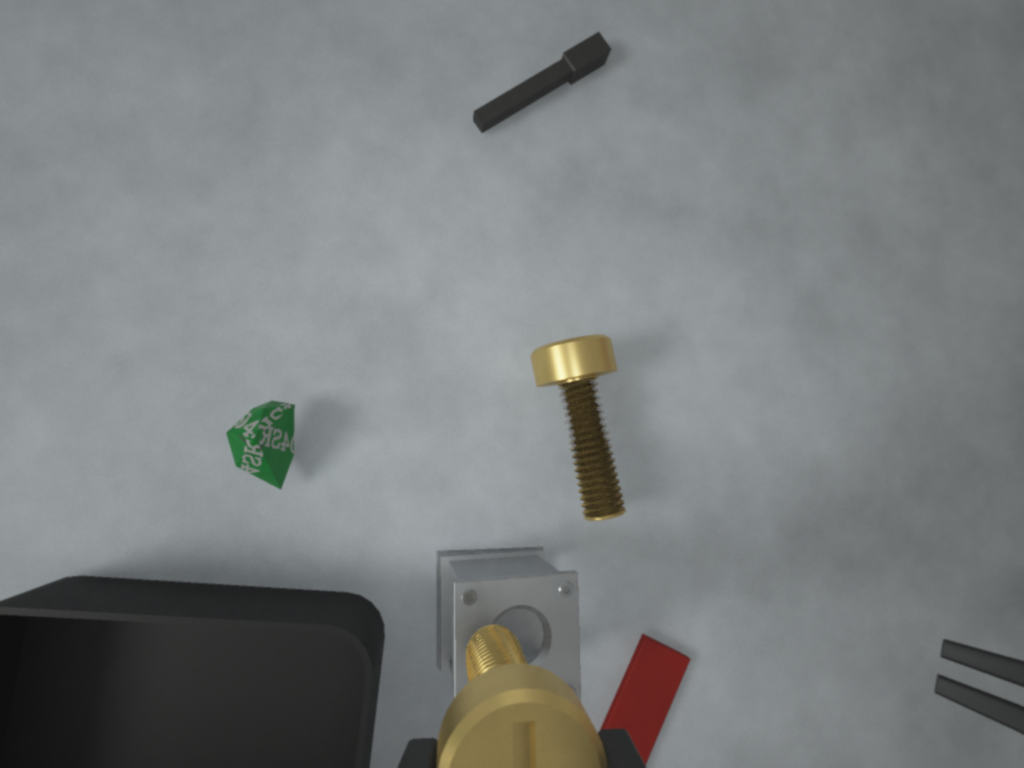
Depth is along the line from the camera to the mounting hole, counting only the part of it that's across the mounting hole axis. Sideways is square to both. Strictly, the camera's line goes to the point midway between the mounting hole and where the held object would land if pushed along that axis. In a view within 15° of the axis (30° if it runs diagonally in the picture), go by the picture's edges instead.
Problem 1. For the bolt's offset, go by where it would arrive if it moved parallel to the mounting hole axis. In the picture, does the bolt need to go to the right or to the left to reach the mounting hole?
It needs to go to the right.

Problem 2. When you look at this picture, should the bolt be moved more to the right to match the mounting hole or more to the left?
right

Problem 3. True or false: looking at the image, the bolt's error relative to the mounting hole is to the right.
False

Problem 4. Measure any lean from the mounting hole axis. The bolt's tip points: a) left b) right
b

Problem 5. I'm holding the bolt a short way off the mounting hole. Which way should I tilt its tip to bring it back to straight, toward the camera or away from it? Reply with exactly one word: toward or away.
toward

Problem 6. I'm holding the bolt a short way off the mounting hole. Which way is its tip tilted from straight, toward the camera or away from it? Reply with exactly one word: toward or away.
away
